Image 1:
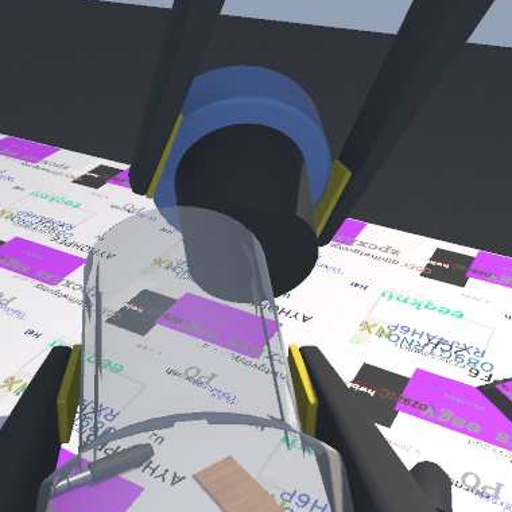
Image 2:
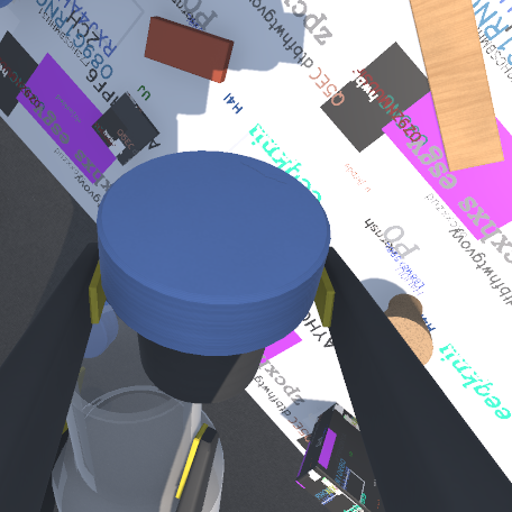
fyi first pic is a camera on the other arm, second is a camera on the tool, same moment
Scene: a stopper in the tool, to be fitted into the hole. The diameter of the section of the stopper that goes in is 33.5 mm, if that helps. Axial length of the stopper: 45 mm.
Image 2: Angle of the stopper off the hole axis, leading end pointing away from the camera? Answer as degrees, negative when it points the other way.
0
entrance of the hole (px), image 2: (130, 355)
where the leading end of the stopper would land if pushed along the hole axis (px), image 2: (199, 370)
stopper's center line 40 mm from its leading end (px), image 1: (236, 155)
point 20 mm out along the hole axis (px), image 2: (126, 305)
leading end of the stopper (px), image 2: (200, 350)
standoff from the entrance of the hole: 8.3 mm

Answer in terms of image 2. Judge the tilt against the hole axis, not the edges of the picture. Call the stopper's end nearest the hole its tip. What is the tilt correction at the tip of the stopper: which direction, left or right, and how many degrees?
Right, 2°

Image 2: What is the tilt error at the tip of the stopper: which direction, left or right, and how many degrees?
Left, 2°
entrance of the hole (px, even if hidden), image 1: (175, 276)

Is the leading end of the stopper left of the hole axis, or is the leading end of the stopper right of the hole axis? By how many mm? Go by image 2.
right, 18.0 mm

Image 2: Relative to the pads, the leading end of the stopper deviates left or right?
left
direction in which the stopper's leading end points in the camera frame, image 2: [-0.06, 0.75, 0.66]
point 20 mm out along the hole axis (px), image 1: (169, 215)
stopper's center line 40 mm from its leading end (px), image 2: (212, 232)
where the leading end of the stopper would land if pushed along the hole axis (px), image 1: (257, 284)

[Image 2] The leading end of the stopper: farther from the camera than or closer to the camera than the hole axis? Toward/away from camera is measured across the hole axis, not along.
closer

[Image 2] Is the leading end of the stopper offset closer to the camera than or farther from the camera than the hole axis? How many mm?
closer, 5.2 mm
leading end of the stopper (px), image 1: (252, 258)

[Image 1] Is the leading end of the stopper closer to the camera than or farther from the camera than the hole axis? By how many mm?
farther, 6.4 mm

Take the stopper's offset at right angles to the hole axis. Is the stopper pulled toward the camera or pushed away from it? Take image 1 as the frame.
pushed
